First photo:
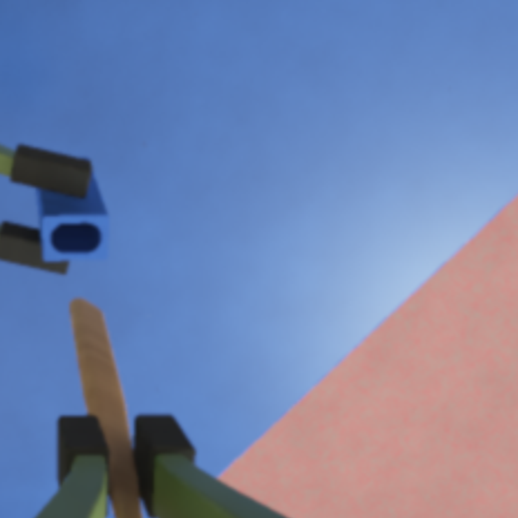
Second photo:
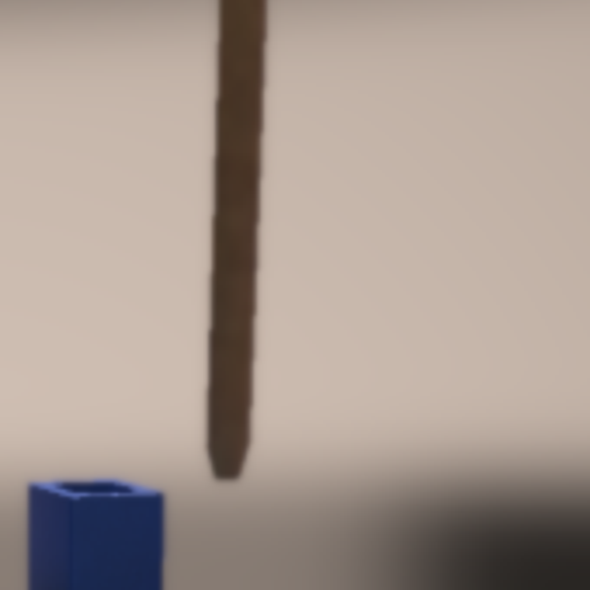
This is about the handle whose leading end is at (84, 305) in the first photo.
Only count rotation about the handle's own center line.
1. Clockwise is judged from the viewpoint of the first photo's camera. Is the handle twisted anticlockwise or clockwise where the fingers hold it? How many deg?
Clockwise, 31°

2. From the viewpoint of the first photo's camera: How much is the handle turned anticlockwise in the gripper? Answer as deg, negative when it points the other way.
-31

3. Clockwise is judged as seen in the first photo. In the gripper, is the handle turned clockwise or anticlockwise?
Clockwise
